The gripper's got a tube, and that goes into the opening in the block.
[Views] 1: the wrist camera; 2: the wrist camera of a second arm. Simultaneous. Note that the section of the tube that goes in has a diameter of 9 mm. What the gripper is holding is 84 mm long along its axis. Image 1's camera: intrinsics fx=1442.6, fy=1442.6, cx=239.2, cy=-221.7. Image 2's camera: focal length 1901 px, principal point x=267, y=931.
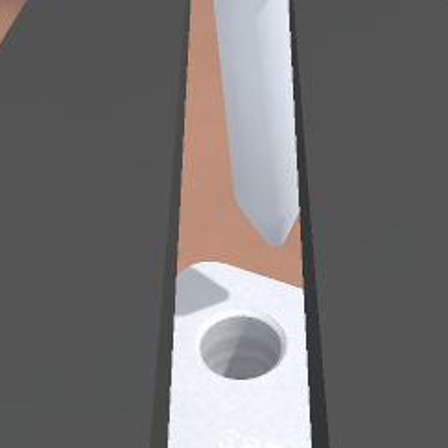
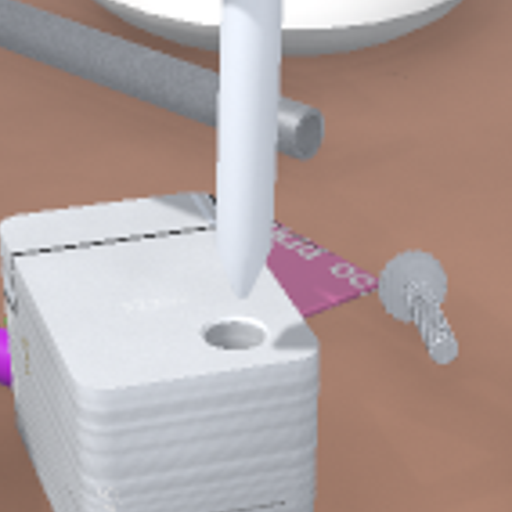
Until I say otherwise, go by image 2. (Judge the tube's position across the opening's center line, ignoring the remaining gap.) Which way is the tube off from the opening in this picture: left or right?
right
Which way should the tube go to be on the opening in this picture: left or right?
left
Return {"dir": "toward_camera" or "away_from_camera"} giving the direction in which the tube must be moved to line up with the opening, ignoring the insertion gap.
{"dir": "away_from_camera"}
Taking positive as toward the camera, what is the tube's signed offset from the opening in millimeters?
+8 mm
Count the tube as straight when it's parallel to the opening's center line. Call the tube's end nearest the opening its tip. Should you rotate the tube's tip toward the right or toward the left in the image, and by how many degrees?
Toward the right, 2°
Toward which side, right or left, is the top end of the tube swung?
right
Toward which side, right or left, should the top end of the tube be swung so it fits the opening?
left
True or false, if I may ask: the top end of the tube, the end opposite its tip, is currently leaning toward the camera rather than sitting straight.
False
